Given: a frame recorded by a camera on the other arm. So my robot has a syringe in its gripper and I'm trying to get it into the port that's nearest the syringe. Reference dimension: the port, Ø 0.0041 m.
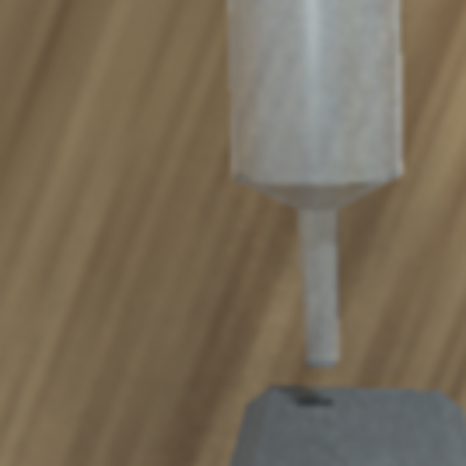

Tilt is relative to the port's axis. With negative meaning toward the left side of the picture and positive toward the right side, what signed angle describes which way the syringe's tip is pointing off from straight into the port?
+3°
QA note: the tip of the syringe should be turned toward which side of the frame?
Left
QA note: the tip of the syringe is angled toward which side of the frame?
Right
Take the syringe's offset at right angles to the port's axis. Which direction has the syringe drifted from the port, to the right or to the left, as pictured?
It has drifted to the right.
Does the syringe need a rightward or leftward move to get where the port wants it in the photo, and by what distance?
Leftward, 0.8 mm
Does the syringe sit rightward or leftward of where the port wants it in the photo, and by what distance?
Rightward, 0.8 mm
